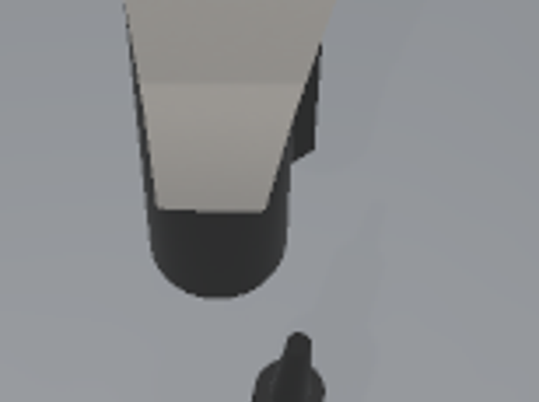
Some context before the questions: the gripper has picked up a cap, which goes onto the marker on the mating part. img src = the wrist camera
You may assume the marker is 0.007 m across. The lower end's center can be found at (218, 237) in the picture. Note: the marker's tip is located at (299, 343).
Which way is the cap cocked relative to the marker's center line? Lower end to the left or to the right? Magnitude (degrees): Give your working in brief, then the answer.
Lower end at (218, 237)
10 mm back along its center line: (216, 175)
If it were straight, that would be at (223, 175)
The difference has a component of 6.7 px to the left
At about 12.83 px/mm, that's 6.7 / 12.83 = 0.5 mm
Its top leans asin(0.5 / 10) = 3° that way, so its lower end points to the right
Answer: 3° right

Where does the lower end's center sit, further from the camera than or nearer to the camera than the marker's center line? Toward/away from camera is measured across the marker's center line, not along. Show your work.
Lower end at (218, 237), marker at (299, 343)
Gap along the axis ≈ 1.9 mm
Pushed straight on, it lands at (217, 248)
Its miss has a component of 84.0 px further from the camera
Scale that way ≈ 10.93 px/mm
Offset = 84.0 / 10.93 = 7.7 mm
Answer: Further

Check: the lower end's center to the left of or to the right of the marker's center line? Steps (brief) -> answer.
Lower end at (218, 237), marker at (299, 343)
Gap along the axis ≈ 1.9 mm
Pushed straight on, it lands at (217, 248)
Its miss has a component of 93.6 px to the left
Scale that way ≈ 11.92 px/mm
Offset = 93.6 / 11.92 = 7.9 mm
Answer: Left
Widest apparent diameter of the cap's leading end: 138 px
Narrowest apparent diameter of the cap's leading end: 124 px
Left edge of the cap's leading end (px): (150, 230)
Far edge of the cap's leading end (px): (227, 176)
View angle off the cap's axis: 28°
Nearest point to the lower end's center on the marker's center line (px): (300, 333)
